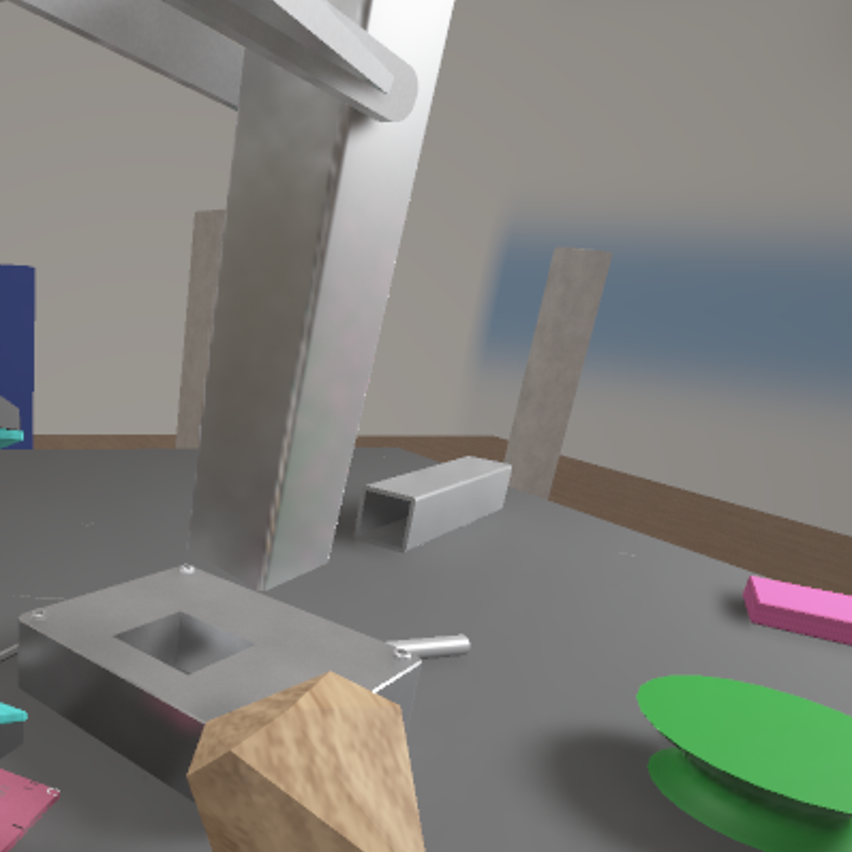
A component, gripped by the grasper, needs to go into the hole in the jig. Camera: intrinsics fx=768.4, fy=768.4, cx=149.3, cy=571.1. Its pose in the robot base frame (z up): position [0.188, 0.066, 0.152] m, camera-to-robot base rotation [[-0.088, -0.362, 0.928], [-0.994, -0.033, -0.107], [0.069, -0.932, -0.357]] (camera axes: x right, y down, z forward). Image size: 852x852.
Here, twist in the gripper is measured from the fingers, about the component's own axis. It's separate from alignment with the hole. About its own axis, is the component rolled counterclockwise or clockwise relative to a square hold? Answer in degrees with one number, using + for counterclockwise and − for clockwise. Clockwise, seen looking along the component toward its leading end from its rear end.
10
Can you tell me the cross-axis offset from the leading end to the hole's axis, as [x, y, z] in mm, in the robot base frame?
[0.9, 18.6, 0.0]
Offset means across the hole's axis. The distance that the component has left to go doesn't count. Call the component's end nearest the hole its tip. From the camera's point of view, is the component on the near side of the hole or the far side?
The far side.
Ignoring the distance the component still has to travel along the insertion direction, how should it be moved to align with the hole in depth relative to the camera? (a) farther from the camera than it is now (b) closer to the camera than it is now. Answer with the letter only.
b
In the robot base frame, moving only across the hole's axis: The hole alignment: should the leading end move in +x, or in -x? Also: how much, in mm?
+x, 1 mm
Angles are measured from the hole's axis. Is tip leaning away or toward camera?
away
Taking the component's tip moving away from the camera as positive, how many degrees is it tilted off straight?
9°
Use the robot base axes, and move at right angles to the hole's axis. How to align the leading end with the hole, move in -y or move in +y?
+y
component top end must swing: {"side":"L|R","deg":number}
{"side":"L","deg":2}
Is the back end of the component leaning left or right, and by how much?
Right, 2°
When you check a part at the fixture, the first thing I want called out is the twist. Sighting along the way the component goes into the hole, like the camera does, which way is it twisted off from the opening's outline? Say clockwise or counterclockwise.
clockwise
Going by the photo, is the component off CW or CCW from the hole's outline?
It's off 4° CW.
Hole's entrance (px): [184, 640]
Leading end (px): [257, 553]
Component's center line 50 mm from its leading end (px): [286, 381]
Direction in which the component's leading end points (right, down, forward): [-0.08, 0.86, 0.51]
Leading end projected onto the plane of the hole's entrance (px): [245, 643]
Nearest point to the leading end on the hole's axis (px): [192, 550]
